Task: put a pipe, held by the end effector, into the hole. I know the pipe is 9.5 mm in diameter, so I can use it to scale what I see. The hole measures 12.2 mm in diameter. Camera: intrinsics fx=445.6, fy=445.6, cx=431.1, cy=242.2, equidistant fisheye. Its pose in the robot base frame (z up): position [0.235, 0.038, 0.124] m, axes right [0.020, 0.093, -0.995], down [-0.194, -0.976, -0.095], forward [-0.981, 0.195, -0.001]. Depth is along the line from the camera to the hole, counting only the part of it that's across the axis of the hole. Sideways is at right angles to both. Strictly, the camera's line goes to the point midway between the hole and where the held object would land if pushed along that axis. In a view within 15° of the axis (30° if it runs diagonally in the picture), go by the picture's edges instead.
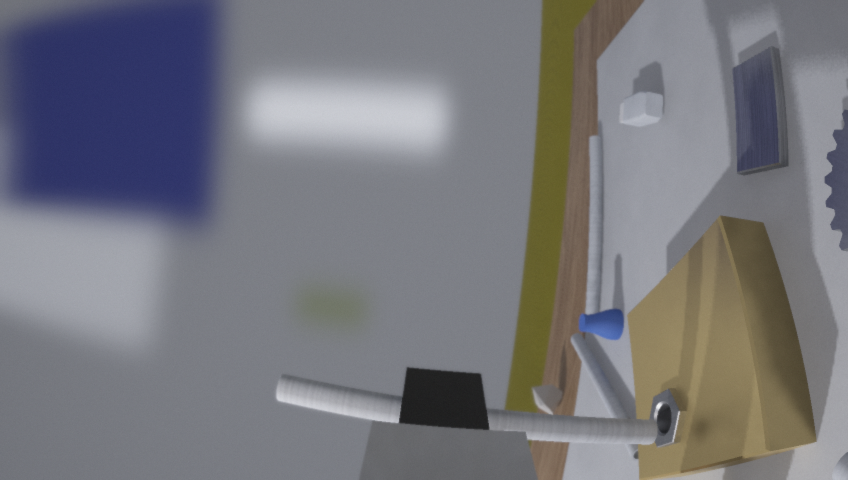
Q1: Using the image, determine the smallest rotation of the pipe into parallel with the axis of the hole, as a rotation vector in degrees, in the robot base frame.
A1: [4, -2, 0]
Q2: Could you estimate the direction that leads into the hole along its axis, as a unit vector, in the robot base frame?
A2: [0.00, 0.00, -1.00]
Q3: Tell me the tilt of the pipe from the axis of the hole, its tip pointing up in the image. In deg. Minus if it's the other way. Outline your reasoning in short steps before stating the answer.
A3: Tip at (650, 431)
50 mm back along its center line: (526, 425)
If it were straight, that would be at (524, 433)
The difference has a component of 7.7 px up in the image
At about 2.83 px/mm, that's 7.7 / 2.83 = 2.7 mm
Its rear end leans asin(2.7 / 50) = 3° that way, so its tip points down in the image
Answer: -3
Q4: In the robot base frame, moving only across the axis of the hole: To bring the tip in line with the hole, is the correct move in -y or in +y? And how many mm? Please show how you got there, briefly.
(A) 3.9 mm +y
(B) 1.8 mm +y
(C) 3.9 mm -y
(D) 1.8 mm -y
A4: Move down in the image ≈ -5.0 mm, along [0.20, -0.98, 0.00]
Move away from the camera ≈ 5.1 mm, along [-0.98, -0.20, 0.00]
y: -5.0 × -0.98 + 5.1 × -0.2 = 3.9 mm
Answer: A
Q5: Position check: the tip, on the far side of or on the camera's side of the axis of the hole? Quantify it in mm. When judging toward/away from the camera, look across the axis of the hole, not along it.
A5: 5.1 mm to the camera's side
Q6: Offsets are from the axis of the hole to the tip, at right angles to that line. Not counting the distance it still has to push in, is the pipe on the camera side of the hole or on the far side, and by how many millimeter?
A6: On the camera side, 5.1 mm.
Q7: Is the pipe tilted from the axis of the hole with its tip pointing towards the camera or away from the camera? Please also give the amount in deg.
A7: 3 degrees away
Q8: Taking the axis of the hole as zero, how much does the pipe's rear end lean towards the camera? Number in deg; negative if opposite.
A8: 3
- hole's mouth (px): (662, 418)
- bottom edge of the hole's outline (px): (662, 433)
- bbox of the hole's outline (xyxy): [655, 403, 670, 433]
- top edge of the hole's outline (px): (662, 403)
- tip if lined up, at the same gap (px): (644, 419)
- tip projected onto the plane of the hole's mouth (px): (668, 430)
